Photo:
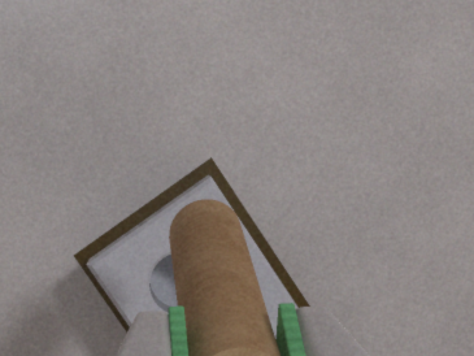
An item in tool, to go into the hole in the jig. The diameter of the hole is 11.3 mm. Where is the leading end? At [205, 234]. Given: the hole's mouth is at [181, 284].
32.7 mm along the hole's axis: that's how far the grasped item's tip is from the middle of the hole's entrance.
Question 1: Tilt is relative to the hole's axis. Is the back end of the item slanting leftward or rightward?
It slants rightward.
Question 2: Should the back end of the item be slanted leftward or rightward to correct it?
It should be slanted leftward.
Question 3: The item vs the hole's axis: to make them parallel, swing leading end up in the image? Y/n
No
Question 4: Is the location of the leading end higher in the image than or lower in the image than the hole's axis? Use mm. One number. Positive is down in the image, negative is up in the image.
-11.1
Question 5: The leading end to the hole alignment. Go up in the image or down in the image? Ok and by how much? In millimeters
Down, 11.1 mm
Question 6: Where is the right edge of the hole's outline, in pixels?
[212, 284]
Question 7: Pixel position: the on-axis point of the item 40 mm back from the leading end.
[227, 338]
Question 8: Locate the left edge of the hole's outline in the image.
[149, 284]
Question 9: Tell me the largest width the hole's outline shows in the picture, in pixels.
64 px
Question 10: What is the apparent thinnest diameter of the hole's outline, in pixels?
62 px
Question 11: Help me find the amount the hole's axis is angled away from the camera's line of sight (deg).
6.4°
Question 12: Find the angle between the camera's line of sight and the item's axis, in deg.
18.5°
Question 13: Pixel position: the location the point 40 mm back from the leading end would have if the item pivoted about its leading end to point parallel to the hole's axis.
[219, 258]
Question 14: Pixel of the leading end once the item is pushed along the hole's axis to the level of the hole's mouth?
[197, 221]
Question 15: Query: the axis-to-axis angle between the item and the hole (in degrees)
14.2°
